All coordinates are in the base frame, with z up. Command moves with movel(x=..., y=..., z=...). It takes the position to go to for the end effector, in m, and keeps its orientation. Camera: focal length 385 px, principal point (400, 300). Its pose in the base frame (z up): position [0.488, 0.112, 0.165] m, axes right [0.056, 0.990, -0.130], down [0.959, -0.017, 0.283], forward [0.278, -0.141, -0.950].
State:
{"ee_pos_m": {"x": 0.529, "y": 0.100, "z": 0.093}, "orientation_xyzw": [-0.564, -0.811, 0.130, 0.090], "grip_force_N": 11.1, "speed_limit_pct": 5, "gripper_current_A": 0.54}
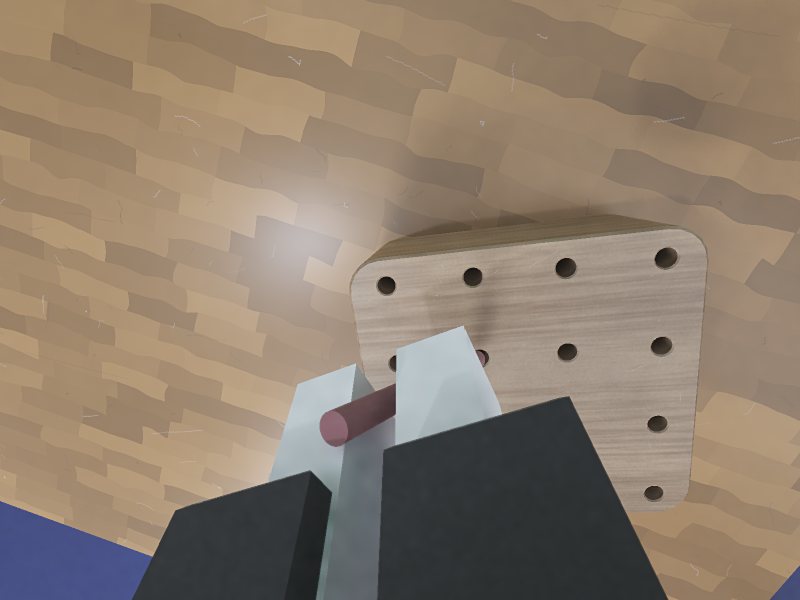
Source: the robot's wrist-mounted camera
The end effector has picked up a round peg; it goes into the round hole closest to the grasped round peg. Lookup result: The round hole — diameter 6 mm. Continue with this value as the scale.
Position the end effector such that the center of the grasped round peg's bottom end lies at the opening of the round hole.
movel(x=0.531, y=0.101, z=0.089)
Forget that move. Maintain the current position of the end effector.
movel(x=0.529, y=0.100, z=0.093)
